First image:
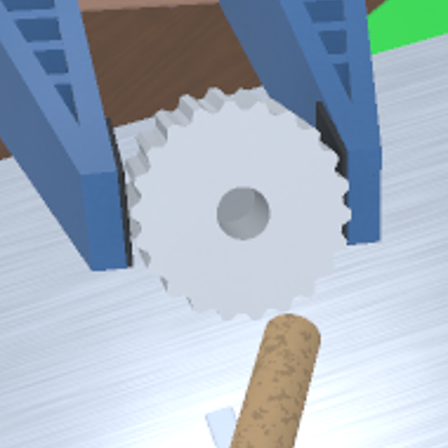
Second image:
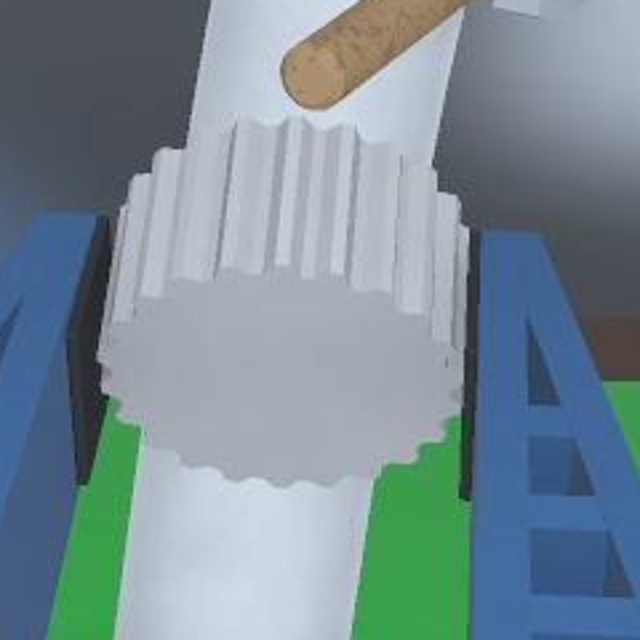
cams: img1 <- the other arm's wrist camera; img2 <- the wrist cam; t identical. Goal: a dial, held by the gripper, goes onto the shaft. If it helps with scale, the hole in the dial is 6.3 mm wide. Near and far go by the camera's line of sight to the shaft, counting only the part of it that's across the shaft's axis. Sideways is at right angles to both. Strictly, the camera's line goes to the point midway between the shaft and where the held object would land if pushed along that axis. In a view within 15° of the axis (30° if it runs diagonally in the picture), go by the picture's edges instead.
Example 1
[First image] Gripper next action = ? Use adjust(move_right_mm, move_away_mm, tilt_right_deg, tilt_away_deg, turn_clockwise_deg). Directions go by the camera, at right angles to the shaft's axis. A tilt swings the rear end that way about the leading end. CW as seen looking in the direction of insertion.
adjust(9.1, -5.2, 13, -30, 0)
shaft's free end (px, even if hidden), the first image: [294, 331]
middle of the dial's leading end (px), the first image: [243, 213]
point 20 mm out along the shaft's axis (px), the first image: [324, 221]
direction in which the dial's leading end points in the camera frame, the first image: [0.28, 0.34, -0.90]
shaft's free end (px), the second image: [308, 80]
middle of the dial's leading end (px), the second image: [295, 237]
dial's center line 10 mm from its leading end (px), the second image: [284, 343]
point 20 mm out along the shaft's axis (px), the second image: [195, 163]
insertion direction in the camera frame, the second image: [0.39, -0.42, 0.82]
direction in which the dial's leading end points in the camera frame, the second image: [0.04, -0.79, 0.61]
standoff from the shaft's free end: 23 mm
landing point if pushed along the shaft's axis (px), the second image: [418, 132]
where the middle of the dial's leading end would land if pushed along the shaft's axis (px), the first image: [200, 339]

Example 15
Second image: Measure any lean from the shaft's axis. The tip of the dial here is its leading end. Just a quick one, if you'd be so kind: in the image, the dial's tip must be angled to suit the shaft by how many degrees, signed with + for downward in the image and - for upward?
+32°

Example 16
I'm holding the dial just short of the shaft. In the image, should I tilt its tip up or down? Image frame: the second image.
Down

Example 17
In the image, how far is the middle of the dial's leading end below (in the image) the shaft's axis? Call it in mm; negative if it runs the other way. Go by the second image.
9

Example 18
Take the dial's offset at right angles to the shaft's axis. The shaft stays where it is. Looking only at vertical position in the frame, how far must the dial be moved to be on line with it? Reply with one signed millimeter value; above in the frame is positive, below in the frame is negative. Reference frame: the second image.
+9 mm
